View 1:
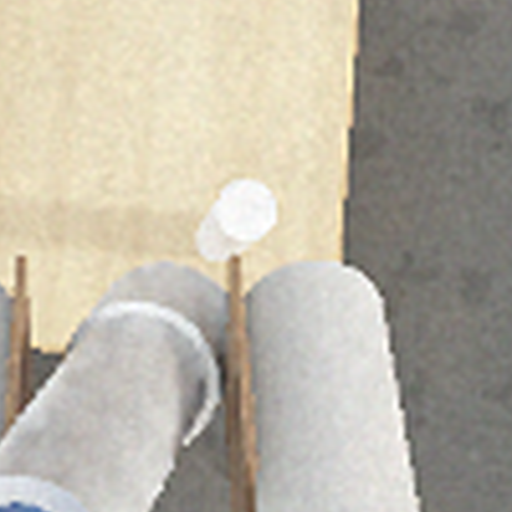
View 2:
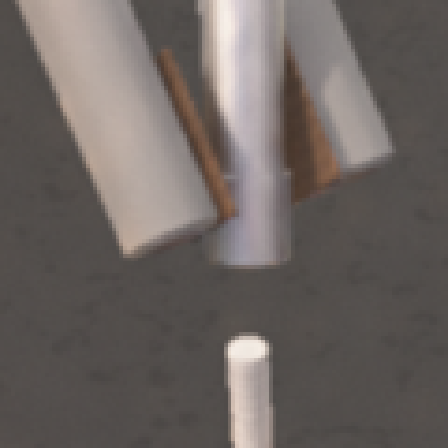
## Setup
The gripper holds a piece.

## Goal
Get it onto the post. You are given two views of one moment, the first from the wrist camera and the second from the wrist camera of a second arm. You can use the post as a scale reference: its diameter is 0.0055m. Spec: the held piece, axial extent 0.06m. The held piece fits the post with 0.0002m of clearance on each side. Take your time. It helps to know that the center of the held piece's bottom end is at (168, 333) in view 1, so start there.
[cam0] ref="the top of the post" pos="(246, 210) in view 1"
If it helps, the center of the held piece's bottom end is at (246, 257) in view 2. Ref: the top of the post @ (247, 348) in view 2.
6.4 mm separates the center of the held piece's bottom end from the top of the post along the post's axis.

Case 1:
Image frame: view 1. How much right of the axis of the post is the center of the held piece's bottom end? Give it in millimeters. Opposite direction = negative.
-7.3

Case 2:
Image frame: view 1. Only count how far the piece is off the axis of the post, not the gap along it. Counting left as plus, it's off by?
7.3 mm

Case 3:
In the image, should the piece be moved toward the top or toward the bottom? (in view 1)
Top

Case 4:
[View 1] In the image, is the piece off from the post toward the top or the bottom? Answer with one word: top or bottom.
bottom

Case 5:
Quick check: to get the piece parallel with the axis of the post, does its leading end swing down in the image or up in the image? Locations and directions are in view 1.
down

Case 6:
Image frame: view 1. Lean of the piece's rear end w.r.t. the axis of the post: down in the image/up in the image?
down

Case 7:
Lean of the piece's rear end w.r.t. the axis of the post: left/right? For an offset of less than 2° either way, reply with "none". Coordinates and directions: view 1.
left

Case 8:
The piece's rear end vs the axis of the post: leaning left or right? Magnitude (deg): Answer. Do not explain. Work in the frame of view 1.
13° left
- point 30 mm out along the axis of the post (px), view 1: (272, 182)
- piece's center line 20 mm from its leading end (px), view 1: (118, 411)
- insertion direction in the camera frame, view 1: [-0.01, 0.07, 1.00]
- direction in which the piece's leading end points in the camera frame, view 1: [0.20, -0.24, 0.95]
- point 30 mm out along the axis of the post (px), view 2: (237, 161)
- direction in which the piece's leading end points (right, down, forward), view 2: [-0.02, 0.94, 0.33]
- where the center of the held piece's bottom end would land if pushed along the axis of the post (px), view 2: (248, 294)
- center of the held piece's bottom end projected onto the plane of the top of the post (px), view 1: (167, 333)
